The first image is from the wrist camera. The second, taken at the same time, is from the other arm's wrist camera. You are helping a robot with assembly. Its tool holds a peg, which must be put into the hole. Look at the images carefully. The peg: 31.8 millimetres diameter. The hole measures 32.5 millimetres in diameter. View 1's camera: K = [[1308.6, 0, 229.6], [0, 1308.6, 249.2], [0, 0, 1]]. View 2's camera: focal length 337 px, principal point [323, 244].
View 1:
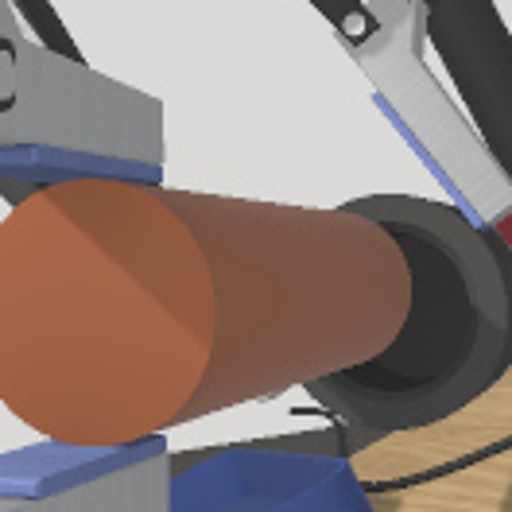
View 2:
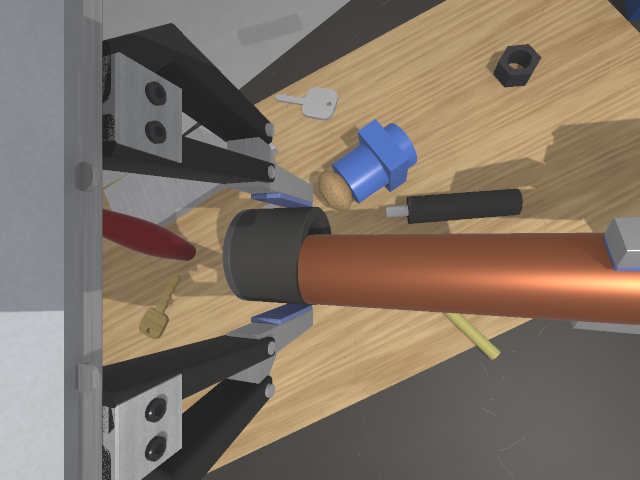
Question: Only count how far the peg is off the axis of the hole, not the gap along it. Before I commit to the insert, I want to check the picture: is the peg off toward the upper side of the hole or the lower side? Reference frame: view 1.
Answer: It's off toward the upper side in the picture.

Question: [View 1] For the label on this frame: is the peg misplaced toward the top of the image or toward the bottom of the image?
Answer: Top

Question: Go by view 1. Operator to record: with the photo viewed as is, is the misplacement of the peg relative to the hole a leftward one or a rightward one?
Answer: Leftward

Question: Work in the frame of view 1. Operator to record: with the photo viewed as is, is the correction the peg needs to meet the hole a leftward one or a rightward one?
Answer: Rightward
